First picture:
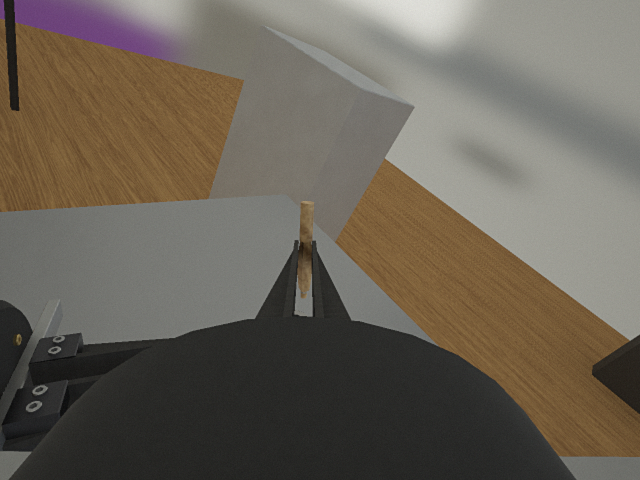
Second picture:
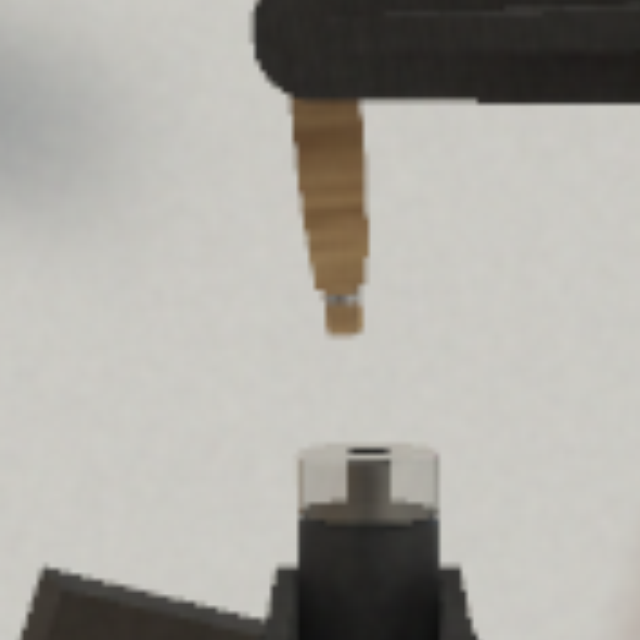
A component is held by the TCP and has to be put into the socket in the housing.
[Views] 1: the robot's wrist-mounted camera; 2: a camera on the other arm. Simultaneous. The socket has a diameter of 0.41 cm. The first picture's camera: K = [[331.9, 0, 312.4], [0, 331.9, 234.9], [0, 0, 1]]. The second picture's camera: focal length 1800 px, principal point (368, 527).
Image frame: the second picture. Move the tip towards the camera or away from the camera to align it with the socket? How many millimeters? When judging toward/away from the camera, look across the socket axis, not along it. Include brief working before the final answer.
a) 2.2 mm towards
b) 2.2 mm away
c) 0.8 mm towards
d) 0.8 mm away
The second picture: tip at (345, 332), socket at (368, 450)
The first picture: tip at (303, 297), socket at (296, 316)
Let g be the gap along the axis, d the offset away from the second picture's camera, and s the offset to the right in the second picture
s ≈ -2.2 mm
In the second picture it looks 11.4 mm out along the axis: 0.99 g + 0.13 d = 11.4
In the first picture it looks 0.8 mm across the axis (right is positive): 0.86 d + 0.5 s = 0.8
Solving: g = 11.2 mm, d = 2.2 mm
Answer: a

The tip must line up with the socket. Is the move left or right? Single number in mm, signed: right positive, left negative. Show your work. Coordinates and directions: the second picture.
Tip at (345, 332), socket at (368, 450)
Gap along the axis ≈ 11.2 mm
Pushed straight in, it lands at (345, 447)
Its miss has a component of 22.8 px left
Scale that way ≈ 10.27 px/mm
Offset = 22.8 / 10.27 = 2.2 mm
Answer: 2.2

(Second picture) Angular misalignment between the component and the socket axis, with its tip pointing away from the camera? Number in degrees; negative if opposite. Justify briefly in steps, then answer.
If it were straight, the component would be seen about 86° from end-on
It's seen about 76° from end-on
Its back end leans 86 - 76 = 10° towards the camera, so its tip points away from the camera
Answer: 10

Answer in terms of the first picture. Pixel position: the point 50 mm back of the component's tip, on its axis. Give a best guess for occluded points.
(307, 210)

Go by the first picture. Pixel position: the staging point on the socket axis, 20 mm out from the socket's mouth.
(305, 285)

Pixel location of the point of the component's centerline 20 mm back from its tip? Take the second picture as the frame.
(328, 121)

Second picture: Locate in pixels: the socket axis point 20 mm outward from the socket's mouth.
(368, 239)

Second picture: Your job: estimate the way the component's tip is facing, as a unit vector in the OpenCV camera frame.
[0.08, 0.94, 0.34]

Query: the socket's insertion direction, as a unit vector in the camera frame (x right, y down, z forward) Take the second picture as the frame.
[0.00, 0.98, 0.17]

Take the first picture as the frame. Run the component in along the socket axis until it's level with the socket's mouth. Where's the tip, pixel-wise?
(299, 314)
